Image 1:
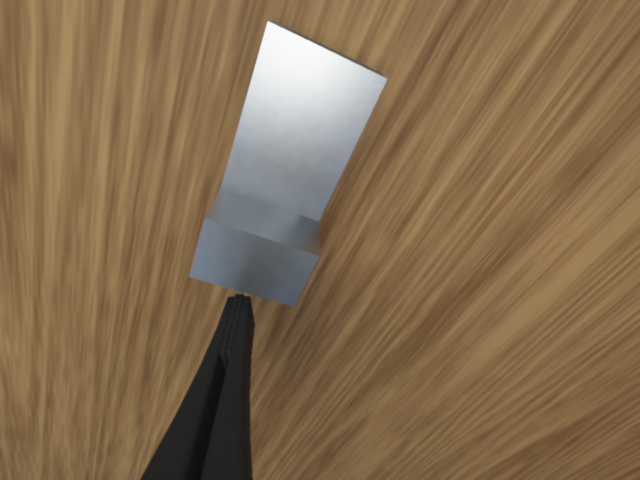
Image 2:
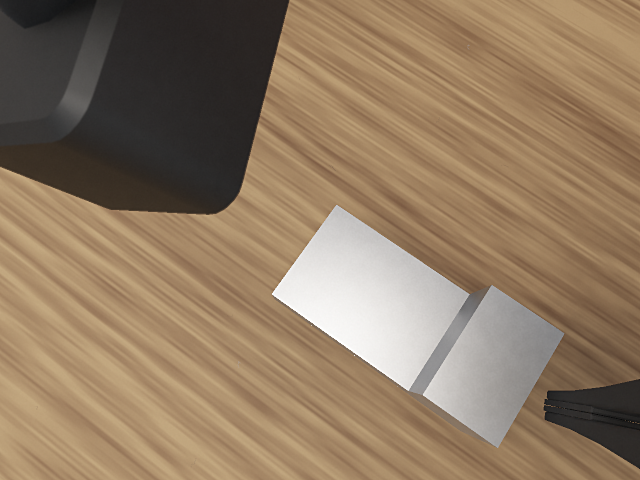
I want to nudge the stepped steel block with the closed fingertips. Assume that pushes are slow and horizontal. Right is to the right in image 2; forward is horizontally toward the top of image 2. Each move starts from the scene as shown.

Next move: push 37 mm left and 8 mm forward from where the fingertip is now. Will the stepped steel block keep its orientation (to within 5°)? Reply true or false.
false

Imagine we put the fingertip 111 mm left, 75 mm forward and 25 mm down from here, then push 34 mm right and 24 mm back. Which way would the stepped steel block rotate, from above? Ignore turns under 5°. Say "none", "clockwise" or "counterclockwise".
none

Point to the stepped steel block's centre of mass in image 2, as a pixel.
[423, 331]

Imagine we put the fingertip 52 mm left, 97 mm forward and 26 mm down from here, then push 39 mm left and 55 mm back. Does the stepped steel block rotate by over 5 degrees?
Yes

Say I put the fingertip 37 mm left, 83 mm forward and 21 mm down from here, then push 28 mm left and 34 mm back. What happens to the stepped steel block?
It slides, and turns counterclockwise by about 20° (seen from above).

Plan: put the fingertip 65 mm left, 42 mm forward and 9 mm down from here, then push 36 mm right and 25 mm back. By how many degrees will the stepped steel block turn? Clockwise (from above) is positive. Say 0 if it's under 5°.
0

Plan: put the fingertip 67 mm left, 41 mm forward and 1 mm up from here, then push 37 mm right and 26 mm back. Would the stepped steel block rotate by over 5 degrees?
No

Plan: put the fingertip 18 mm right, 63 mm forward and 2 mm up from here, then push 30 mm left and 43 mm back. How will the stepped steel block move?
It slides, and turns clockwise by about 15° (seen from above).

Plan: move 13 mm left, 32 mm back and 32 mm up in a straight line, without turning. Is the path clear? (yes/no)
yes

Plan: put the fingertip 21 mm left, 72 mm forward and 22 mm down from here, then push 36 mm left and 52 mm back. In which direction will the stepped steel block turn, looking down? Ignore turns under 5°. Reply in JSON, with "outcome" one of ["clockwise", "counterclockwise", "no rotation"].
{"outcome": "counterclockwise"}

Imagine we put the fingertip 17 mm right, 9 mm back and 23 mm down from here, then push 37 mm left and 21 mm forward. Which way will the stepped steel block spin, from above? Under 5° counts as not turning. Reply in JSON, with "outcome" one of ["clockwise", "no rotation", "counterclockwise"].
{"outcome": "no rotation"}

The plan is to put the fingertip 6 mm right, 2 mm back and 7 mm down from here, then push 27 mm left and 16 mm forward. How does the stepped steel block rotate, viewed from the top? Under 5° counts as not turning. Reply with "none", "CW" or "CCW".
none

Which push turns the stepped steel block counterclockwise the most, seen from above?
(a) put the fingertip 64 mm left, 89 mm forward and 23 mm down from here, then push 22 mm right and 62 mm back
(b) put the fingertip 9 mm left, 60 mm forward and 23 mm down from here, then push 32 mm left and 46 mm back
(a)
